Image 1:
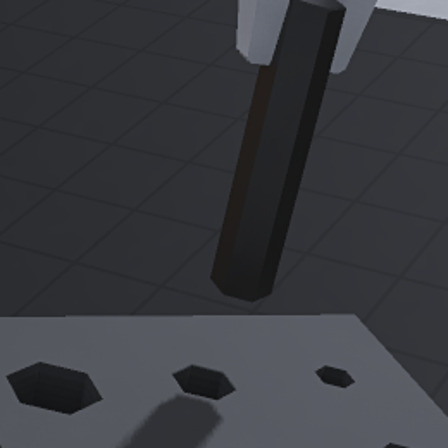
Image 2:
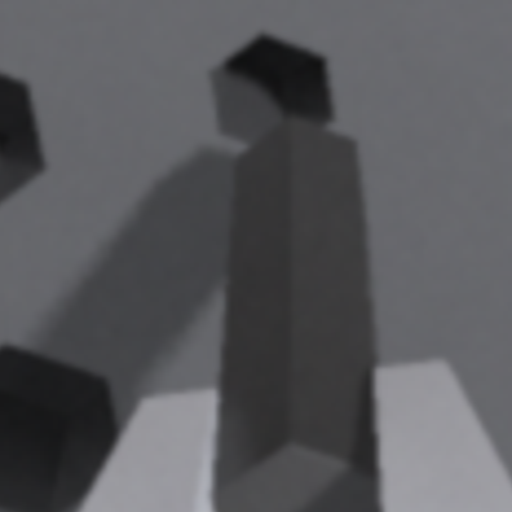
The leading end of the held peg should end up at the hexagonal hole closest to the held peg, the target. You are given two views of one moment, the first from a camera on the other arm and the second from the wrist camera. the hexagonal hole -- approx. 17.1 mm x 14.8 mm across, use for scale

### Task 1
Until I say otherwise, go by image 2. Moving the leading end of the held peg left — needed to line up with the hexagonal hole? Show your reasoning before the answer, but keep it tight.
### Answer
Tip at (301,178), hexagonal hole at (272,97)
Gap along the axis ≈ 28.7 mm
Pushed straight in, it lands at (300,94)
Its miss has a component of 28.3 px right
Scale that way ≈ 7.87 px/mm
Offset = 28.3 / 7.87 = 3.6 mm
=> Yes
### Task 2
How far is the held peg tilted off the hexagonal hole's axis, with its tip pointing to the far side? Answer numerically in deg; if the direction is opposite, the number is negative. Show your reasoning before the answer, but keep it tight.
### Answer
Tip at (301,178)
50 mm back along its center line: (302,383)
If it were straight, that would be at (302,383)
The difference has a component of 0.0 px to the far side
At about 9.64 px/mm, that's 0.0 / 9.64 = 0.0 mm
Its rear end leans asin(0.0 / 50) = 0° that way
=> 0
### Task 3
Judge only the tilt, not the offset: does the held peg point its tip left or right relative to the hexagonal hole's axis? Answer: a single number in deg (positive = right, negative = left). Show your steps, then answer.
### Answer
Tip at (301,178)
50 mm back along its center line: (302,383)
If it were straight, that would be at (302,383)
The difference has a component of 0.0 px right
At about 11.02 px/mm, that's 0.0 / 11.02 = 0.0 mm
Its rear end leans asin(0.0 / 50) = 0° that way
=> 0
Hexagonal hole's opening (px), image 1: (204,381)
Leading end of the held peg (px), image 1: (240,287)
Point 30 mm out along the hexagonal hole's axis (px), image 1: (228,282)
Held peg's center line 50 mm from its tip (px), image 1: (286,101)
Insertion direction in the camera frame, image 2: [-0.05, -0.43, 0.90]
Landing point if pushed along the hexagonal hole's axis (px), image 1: (216,381)
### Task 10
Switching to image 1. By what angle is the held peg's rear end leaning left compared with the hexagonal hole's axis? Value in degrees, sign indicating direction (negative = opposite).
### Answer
0
